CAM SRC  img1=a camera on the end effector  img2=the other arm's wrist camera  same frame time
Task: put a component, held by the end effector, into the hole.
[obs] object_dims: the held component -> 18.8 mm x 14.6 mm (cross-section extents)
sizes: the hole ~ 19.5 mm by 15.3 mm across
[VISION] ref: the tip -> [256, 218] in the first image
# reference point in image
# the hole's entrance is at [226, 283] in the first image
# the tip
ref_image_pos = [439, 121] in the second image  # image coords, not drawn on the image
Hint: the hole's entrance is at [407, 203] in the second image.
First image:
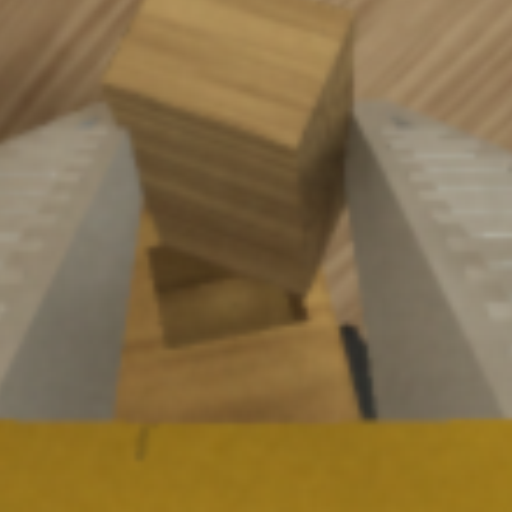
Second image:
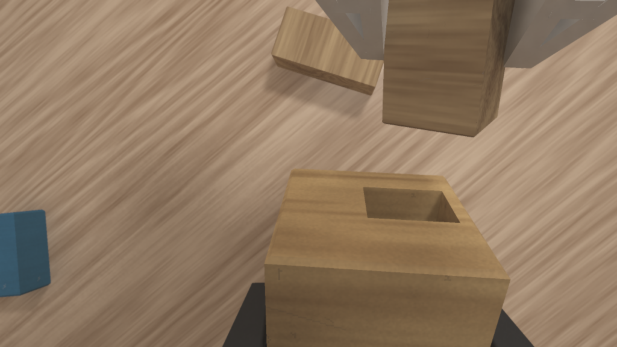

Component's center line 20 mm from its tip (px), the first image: [244, 145]
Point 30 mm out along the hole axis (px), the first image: [222, 189]
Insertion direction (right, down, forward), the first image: [0.03, 0.44, 0.90]
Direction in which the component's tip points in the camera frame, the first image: [0.10, 0.42, 0.90]
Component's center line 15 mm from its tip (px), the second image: [446, 46]
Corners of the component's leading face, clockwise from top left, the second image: [384, 123], [412, 109], [494, 119], [473, 137]
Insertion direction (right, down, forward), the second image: [-0.02, 0.91, 0.40]
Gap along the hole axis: 20 mm
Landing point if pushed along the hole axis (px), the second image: [425, 204]
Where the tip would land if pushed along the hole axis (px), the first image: [255, 277]

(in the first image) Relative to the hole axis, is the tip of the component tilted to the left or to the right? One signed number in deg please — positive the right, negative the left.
4

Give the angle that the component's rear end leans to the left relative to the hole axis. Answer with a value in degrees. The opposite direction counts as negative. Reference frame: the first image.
4

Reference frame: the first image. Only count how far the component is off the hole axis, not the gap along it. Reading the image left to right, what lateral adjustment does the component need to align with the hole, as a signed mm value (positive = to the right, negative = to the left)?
-4 mm

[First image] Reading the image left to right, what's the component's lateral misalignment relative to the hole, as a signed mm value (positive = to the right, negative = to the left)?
+4 mm

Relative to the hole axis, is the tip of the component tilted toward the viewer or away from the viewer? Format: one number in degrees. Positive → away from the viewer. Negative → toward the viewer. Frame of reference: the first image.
1

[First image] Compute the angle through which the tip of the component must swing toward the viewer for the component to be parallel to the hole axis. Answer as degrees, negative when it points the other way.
1

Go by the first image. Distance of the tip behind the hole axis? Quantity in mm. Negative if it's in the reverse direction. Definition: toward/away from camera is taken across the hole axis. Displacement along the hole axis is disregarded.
1

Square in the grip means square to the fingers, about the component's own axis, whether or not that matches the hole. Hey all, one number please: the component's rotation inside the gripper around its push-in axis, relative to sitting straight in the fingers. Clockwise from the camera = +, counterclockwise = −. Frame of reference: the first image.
23°

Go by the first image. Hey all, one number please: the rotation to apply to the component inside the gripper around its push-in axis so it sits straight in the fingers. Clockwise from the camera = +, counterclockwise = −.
-23°

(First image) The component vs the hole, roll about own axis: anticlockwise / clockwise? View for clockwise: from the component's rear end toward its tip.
Clockwise

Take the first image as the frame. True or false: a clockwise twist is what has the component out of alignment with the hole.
True
